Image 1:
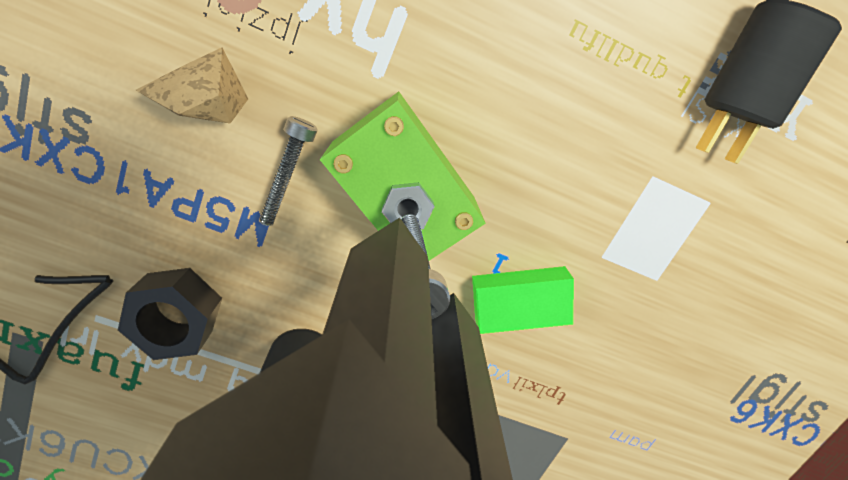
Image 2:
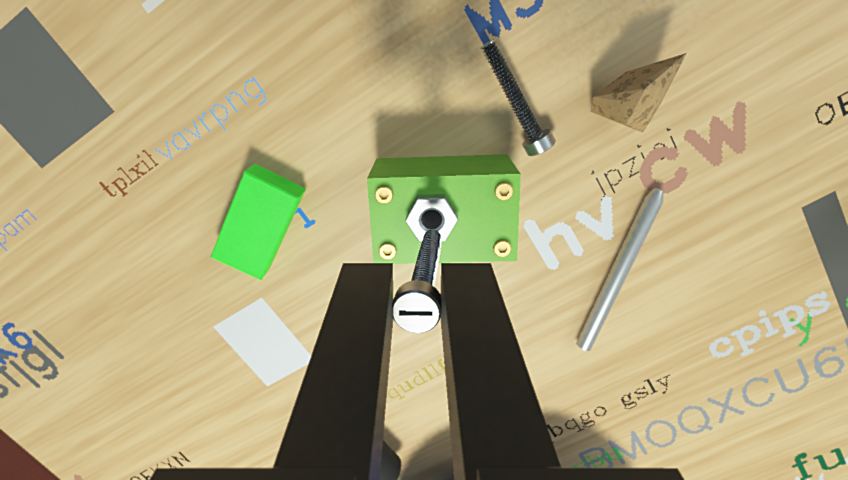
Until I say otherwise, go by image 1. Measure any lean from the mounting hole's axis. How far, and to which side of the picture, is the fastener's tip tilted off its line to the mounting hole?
4° to the left

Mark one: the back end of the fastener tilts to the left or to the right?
right
